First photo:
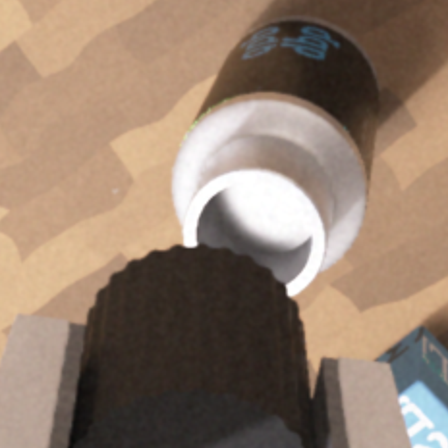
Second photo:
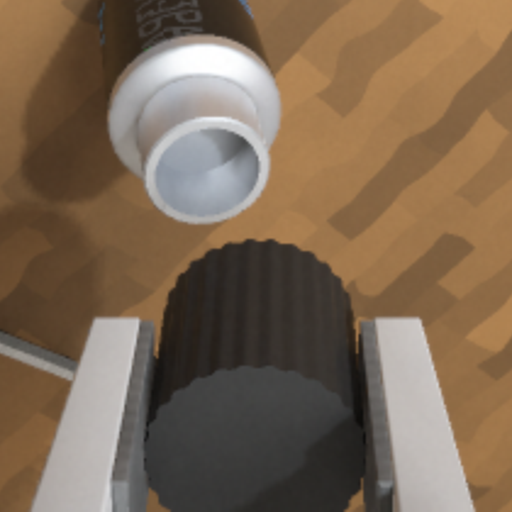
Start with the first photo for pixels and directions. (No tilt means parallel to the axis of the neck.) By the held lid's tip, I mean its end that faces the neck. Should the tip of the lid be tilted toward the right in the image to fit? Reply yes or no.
yes

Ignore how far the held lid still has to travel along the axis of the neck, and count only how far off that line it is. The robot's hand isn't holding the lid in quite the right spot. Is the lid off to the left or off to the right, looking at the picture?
It's off to the left.

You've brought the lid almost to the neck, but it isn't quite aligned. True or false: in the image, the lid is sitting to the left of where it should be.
True

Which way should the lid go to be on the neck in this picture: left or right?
right

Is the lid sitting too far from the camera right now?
No

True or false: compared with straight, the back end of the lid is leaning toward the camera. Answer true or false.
false
